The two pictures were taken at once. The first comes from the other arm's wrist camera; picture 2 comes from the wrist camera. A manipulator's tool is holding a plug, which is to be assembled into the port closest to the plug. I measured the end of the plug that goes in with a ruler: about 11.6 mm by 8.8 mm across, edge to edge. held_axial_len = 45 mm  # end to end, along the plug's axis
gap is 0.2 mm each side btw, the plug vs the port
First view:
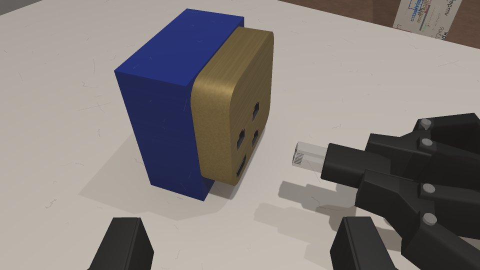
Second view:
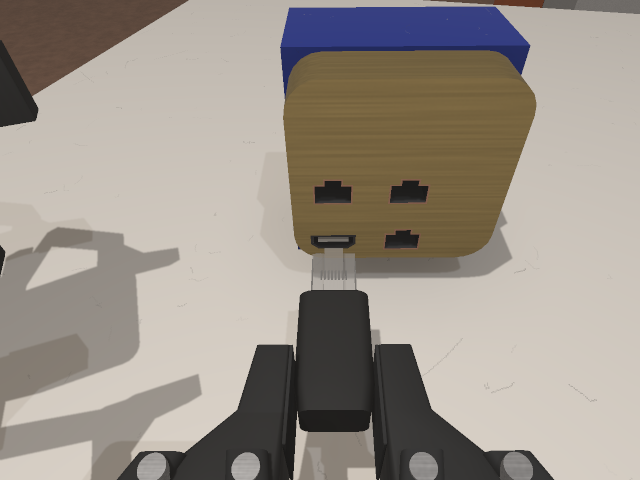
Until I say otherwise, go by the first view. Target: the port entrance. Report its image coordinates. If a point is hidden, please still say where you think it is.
[240, 139]
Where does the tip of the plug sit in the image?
[295, 153]
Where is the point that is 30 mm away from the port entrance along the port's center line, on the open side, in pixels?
[295, 153]
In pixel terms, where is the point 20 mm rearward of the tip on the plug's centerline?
[334, 163]
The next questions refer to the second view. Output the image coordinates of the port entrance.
[332, 194]
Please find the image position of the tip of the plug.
[333, 261]
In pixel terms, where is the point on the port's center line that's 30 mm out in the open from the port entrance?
[333, 262]
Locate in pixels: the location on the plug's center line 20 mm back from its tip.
[333, 320]
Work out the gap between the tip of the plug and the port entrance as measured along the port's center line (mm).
29.6
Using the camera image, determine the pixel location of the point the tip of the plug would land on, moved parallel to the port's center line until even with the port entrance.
[333, 195]
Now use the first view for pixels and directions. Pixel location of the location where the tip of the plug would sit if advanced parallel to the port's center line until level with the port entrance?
[241, 139]
